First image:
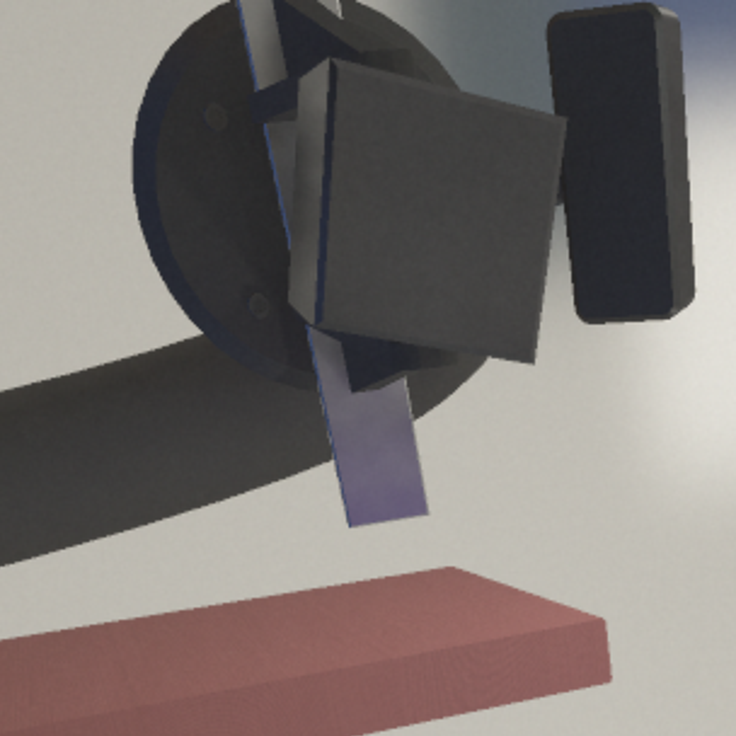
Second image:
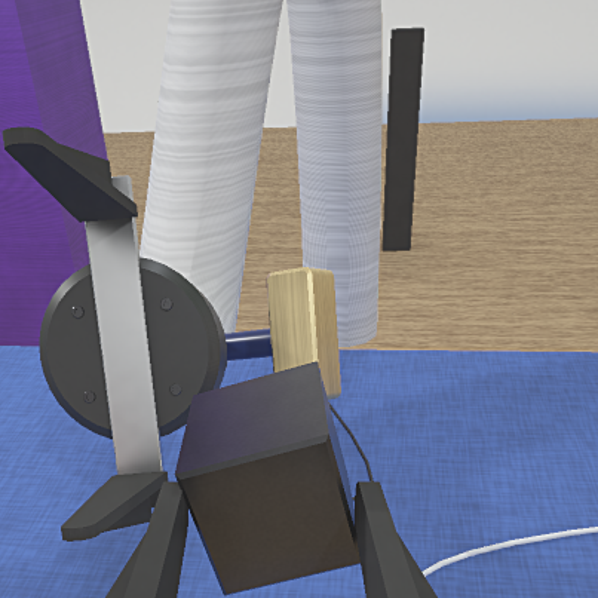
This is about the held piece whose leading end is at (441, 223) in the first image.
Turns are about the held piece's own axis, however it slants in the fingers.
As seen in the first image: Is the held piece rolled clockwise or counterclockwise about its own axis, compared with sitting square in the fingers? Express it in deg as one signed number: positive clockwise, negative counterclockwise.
16.2
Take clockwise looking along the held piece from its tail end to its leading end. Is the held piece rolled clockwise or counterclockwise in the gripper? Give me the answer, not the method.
counterclockwise
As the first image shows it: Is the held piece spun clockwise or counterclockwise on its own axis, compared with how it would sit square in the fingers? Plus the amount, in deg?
16.2° clockwise
